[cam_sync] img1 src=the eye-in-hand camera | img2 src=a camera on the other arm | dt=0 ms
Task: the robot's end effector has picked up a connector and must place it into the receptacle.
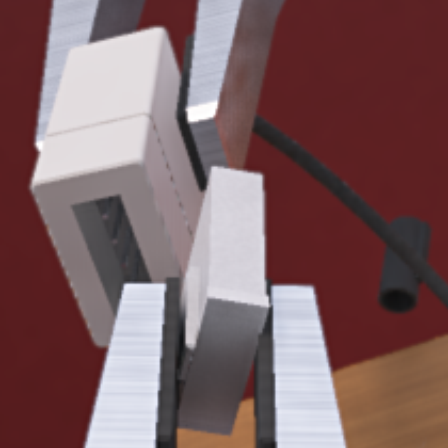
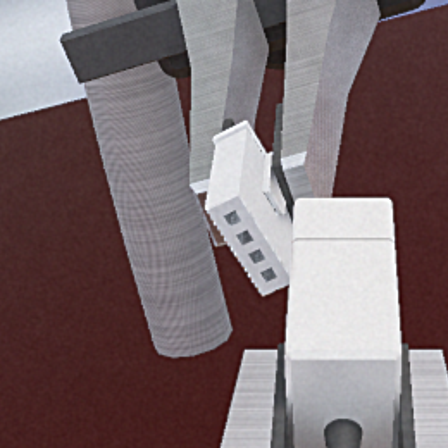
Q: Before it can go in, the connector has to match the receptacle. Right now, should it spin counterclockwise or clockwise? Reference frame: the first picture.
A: counterclockwise
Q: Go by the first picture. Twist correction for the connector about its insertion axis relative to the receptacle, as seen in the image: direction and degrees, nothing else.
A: counterclockwise 27.0°
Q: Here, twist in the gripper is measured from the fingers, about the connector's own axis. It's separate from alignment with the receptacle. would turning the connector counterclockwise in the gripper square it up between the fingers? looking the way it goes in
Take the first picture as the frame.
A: yes
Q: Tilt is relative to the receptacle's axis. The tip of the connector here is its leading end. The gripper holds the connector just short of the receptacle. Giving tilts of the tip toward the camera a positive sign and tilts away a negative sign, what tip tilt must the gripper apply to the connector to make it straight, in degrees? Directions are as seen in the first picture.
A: -2.7°
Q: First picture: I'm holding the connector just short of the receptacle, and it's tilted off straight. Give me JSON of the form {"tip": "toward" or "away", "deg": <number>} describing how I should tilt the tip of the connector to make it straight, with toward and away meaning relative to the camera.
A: {"tip": "away", "deg": 2.7}
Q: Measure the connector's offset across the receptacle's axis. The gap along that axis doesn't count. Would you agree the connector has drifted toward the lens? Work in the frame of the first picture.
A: Yes
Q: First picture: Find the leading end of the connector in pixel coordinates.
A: [221, 229]
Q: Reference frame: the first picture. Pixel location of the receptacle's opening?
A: [118, 259]
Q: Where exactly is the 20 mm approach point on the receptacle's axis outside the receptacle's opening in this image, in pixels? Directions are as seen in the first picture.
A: [102, 347]
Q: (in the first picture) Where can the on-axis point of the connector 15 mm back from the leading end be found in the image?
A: [220, 299]
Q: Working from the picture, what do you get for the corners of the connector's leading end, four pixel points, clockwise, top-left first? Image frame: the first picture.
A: [212, 164], [262, 173], [230, 290], [183, 282]
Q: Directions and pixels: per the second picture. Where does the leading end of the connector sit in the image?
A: [250, 247]
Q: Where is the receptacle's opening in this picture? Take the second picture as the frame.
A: [343, 270]
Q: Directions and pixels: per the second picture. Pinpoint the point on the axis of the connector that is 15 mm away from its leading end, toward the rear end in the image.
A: [254, 206]
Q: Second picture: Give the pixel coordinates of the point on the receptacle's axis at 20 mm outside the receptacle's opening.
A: [343, 210]
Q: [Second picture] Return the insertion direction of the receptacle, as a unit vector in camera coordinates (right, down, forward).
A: [0.00, 0.67, -0.75]
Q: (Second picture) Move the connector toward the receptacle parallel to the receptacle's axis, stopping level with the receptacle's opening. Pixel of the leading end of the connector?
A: [249, 256]
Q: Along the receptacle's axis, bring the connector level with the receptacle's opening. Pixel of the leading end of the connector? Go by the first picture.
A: [222, 218]
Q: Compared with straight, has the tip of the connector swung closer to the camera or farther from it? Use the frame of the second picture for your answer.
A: closer
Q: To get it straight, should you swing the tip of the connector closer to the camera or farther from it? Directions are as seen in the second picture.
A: farther
